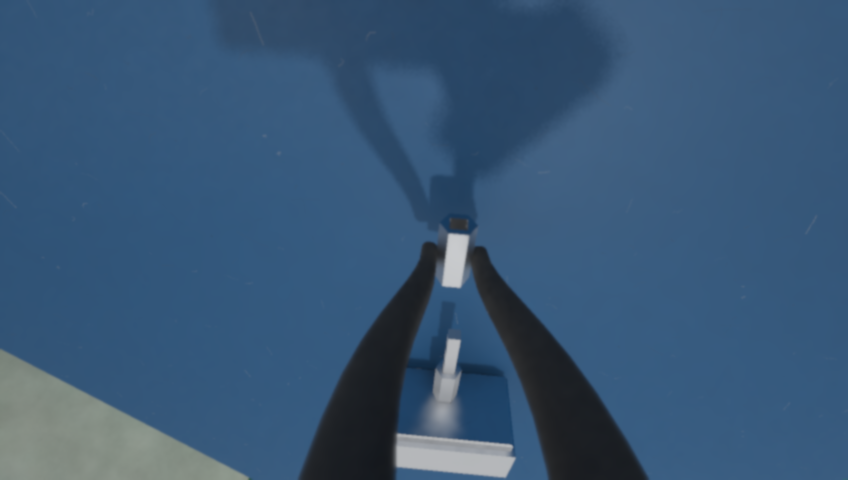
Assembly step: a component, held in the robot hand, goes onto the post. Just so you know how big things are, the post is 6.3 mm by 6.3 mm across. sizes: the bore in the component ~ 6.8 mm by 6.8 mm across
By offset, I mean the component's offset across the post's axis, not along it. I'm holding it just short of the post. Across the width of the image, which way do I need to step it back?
To the right.

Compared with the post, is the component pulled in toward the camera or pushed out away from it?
Pulled in

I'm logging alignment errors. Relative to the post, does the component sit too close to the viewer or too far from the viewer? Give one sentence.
It sits too close to the viewer.
